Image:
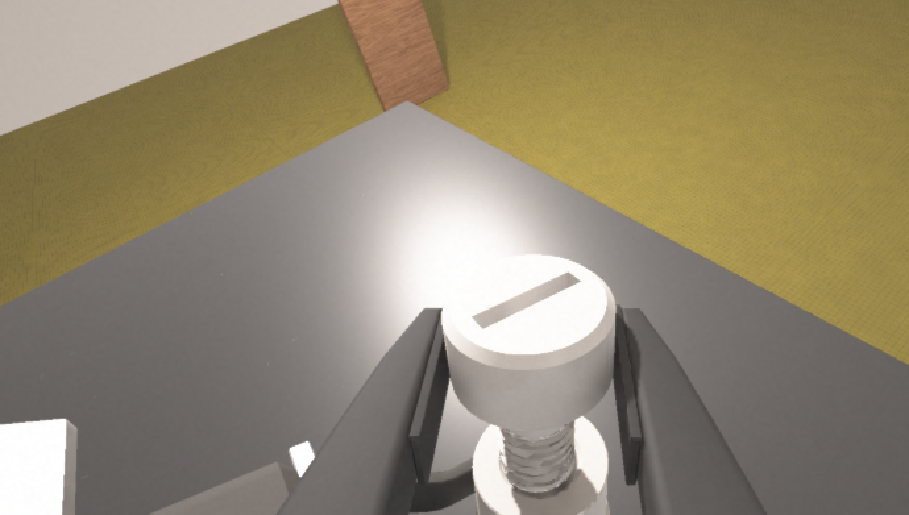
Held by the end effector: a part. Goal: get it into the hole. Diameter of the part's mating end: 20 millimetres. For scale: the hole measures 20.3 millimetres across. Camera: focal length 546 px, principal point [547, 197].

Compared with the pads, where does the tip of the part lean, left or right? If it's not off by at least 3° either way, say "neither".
neither
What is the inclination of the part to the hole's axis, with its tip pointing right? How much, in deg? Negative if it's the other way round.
1
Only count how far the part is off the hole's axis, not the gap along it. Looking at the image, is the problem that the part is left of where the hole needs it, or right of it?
It's left of it.
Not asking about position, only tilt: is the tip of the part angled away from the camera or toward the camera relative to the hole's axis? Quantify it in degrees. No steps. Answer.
toward, 1°
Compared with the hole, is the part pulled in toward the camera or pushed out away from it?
Pulled in
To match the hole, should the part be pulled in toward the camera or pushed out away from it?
Pushed out
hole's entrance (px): [540, 458]
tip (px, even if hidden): [537, 459]
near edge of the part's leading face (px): [538, 491]
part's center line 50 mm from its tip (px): [529, 309]
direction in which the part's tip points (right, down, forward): [0.03, 0.88, 0.47]
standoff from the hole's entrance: 3 mm
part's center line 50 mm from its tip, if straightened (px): [532, 312]
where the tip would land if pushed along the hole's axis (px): [538, 467]
